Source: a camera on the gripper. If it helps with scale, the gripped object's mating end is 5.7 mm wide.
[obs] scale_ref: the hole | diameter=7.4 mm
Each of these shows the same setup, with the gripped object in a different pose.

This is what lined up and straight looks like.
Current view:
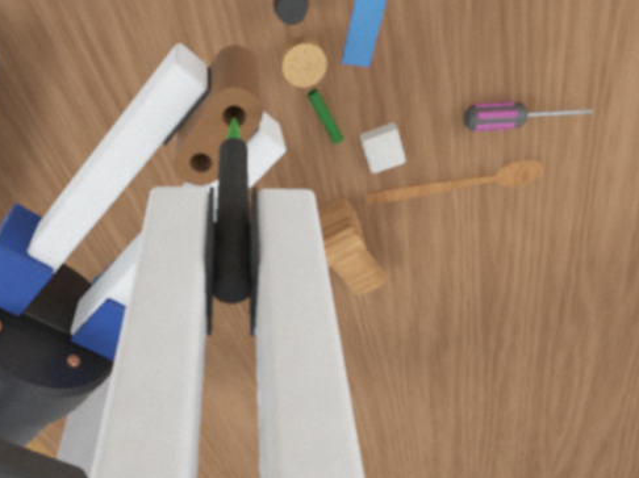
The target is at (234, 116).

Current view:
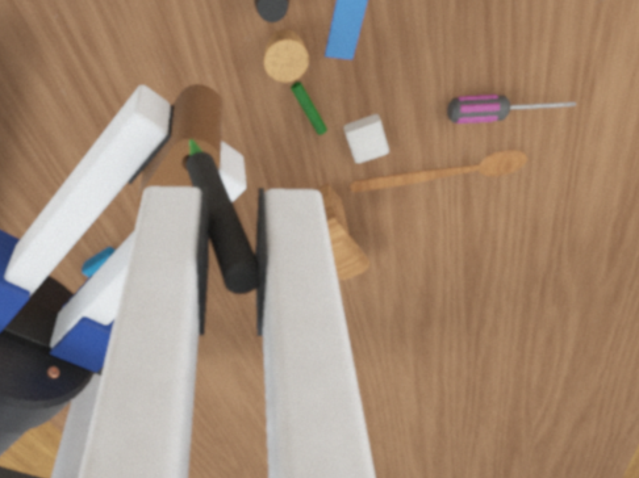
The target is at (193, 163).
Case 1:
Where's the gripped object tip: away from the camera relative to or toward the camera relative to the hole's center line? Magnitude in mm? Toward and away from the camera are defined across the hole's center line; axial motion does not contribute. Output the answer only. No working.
Toward, 8.6 mm
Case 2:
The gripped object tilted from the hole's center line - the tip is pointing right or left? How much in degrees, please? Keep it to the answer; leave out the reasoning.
Left, 10.7°
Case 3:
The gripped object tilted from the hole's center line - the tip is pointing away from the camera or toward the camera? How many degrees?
Away, 13.4°
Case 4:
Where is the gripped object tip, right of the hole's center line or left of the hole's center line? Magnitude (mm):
Left, 1.2 mm
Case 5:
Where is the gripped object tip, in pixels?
(191, 140)
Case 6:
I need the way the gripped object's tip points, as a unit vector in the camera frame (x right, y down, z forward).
[-0.24, -0.55, 0.80]

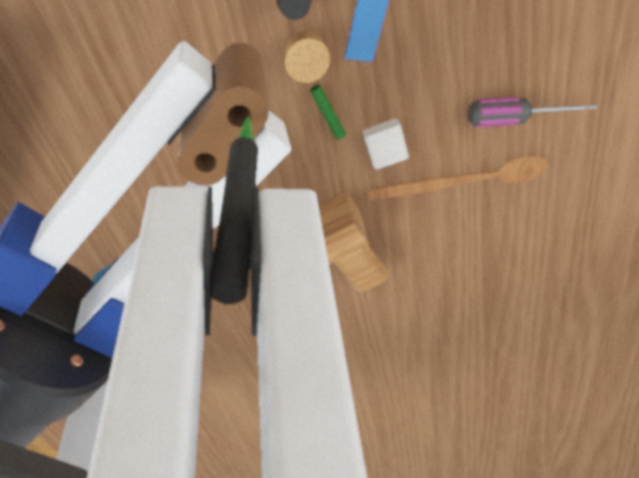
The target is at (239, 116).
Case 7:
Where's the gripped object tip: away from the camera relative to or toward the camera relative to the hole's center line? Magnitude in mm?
Away, 0.8 mm
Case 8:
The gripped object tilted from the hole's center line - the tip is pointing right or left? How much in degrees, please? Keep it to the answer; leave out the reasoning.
Right, 3.9°
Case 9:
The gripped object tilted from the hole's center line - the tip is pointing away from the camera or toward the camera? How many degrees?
Away, 0.3°
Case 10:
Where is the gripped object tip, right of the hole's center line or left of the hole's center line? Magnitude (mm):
Right, 2.5 mm
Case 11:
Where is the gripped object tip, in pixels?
(248, 118)
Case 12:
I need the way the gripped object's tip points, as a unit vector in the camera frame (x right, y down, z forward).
[0.05, -0.67, 0.74]

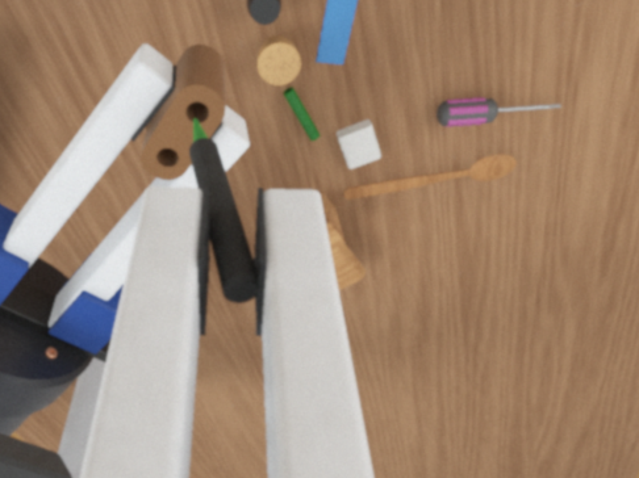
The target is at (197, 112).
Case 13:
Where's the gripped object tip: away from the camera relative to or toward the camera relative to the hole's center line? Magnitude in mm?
Toward, 3.2 mm
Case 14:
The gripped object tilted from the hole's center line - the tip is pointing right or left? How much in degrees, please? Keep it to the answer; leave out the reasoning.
Left, 9.6°
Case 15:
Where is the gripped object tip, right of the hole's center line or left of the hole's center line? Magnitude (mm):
Left, 0.6 mm
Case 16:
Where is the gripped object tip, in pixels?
(195, 120)
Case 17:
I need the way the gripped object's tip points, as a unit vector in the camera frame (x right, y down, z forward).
[-0.21, -0.65, 0.73]

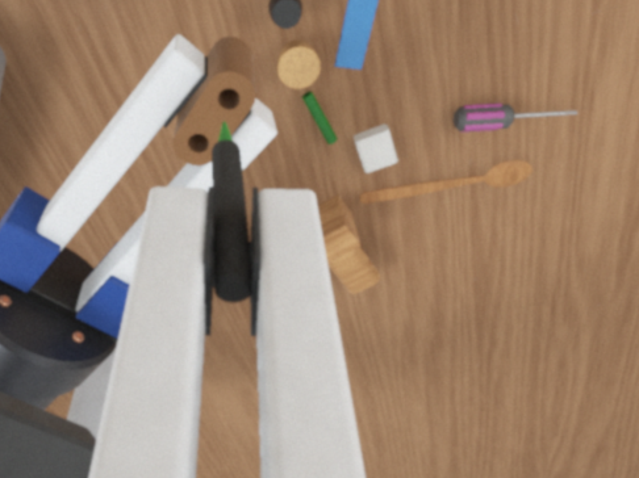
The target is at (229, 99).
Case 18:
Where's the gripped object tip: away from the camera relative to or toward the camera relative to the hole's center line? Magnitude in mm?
Toward, 1.2 mm
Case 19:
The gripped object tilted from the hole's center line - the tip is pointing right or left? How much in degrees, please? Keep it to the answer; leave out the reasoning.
Left, 2.8°
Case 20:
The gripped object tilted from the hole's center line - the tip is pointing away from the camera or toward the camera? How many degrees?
0.0°
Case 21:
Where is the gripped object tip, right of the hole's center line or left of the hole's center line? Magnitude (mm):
Left, 1.2 mm
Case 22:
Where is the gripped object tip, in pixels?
(224, 123)
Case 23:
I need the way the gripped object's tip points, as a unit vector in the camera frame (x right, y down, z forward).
[-0.07, -0.65, 0.76]
